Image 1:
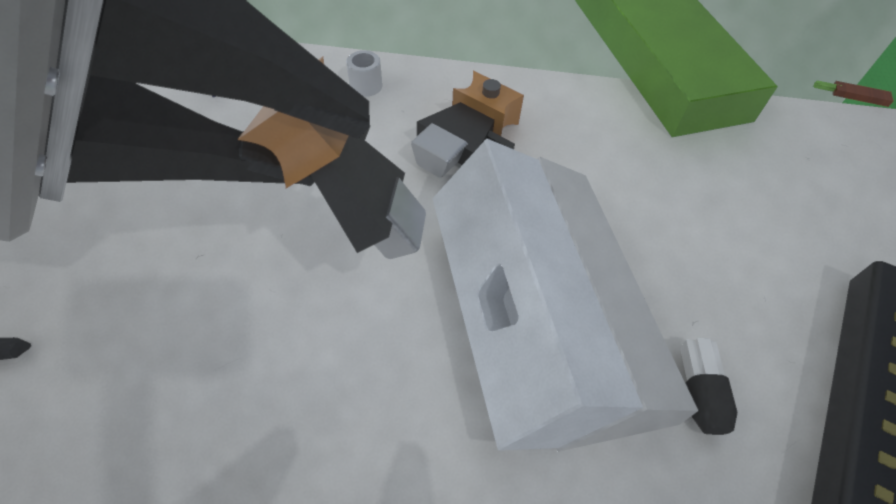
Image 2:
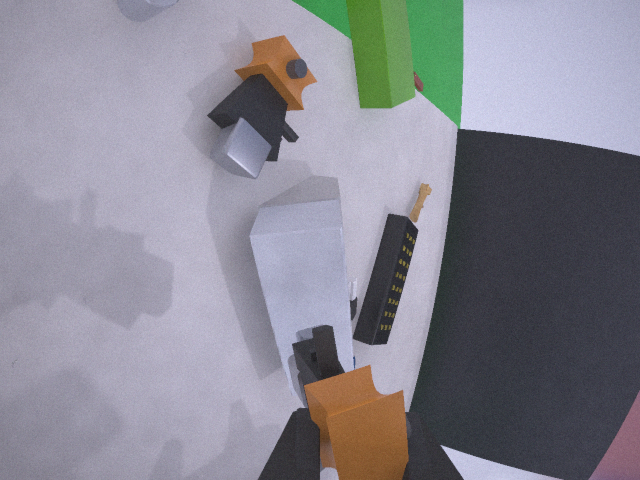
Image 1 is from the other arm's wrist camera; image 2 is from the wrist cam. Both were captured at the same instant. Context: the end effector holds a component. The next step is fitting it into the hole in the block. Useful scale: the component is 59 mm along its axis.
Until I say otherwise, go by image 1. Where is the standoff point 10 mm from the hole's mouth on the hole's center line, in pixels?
(473, 297)
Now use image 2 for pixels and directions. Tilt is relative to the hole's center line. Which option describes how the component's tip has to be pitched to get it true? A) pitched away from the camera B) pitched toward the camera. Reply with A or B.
B
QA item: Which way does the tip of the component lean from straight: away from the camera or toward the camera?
The tip leans 27° away from the camera.
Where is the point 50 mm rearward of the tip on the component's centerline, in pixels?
(359, 435)
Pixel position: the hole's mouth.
(312, 342)
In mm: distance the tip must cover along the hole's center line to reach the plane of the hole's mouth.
34 mm
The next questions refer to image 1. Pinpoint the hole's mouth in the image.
(495, 301)
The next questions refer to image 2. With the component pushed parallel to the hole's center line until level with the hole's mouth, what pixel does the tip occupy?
(309, 314)
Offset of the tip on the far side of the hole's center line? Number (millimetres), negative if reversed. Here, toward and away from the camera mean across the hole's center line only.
-19
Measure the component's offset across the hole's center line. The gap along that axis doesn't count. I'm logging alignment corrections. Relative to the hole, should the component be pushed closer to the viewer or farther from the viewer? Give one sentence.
It should be pushed farther from the viewer.
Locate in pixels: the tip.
(307, 369)
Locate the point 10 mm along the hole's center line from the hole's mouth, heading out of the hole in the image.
(312, 357)
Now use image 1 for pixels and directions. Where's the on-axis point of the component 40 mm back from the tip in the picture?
(327, 146)
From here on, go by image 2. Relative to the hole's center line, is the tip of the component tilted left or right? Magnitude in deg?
left, 17°
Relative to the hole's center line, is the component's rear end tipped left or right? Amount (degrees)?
right, 17°
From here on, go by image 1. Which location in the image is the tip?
(406, 238)
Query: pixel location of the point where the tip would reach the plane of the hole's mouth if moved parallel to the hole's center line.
(483, 256)
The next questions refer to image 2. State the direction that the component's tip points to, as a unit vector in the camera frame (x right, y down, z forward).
[-0.31, -0.03, 0.95]
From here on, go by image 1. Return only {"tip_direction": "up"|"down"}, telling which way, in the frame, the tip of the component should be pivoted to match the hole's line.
{"tip_direction": "up"}
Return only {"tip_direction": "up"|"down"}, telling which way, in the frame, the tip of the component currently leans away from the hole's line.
{"tip_direction": "down"}
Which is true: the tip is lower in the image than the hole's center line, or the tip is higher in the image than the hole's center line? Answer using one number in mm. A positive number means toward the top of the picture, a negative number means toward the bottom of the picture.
15
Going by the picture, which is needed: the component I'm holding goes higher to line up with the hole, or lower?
lower
